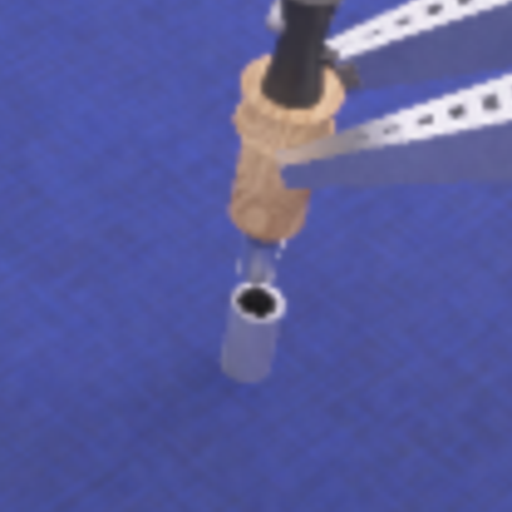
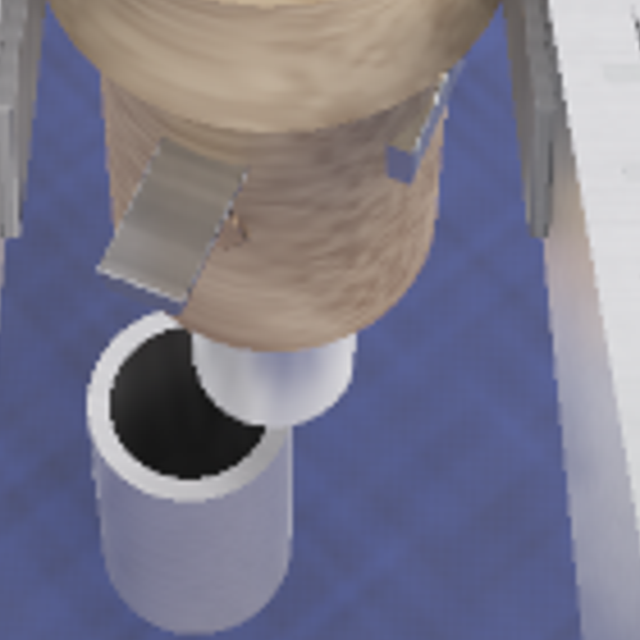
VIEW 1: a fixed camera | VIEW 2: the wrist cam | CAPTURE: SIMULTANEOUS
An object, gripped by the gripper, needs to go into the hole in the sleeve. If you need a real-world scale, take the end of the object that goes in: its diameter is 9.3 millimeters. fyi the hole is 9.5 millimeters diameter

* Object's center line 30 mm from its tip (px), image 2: [274, 87]
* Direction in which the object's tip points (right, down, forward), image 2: [0.00, 0.64, 0.77]
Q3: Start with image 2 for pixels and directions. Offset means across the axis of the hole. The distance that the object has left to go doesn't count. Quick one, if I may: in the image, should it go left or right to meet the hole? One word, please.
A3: left
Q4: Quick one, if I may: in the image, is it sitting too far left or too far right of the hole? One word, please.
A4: right
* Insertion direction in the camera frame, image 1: [-0.10, 0.75, 0.65]
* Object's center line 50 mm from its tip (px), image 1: [288, 107]
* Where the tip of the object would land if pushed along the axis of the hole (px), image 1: [252, 286]
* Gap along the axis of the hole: 4.9 mm
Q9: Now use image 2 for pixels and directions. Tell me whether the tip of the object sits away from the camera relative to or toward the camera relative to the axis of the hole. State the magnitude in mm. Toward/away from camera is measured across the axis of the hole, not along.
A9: Away, 0.5 mm
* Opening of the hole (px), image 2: [190, 401]
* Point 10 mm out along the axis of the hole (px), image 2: [186, 324]
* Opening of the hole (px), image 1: [257, 301]
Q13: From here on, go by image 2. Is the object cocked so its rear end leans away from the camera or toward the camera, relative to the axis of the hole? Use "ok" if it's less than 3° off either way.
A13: ok
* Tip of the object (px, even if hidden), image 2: [274, 353]
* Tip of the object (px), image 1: [255, 271]
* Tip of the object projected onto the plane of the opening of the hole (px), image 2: [274, 390]
